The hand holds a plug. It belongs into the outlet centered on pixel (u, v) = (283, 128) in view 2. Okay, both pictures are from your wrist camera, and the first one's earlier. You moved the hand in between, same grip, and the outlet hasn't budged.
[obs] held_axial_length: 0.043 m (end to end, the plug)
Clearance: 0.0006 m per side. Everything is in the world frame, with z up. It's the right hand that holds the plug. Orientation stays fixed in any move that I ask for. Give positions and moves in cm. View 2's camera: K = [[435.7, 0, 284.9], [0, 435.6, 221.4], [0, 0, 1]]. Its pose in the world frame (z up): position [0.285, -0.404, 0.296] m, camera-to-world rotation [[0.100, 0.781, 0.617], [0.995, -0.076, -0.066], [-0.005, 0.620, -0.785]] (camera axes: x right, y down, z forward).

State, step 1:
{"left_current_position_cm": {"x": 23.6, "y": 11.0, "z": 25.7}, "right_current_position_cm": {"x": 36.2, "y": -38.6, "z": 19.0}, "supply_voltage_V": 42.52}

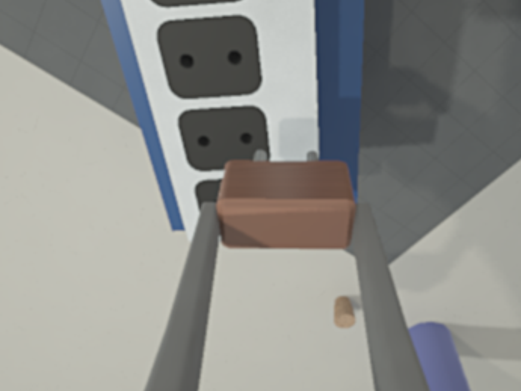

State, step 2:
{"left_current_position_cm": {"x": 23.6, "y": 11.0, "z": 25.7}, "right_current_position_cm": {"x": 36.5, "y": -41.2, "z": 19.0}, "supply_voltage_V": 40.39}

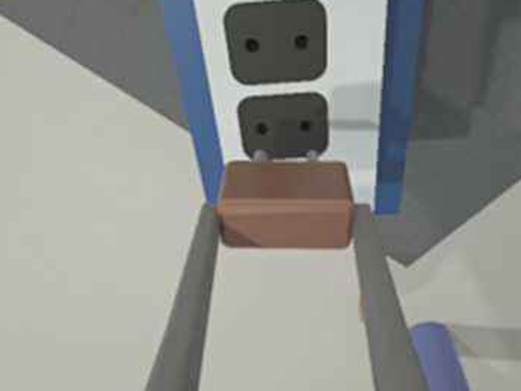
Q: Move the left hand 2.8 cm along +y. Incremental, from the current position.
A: {"x": 0.0, "y": 2.8, "z": 0.0}
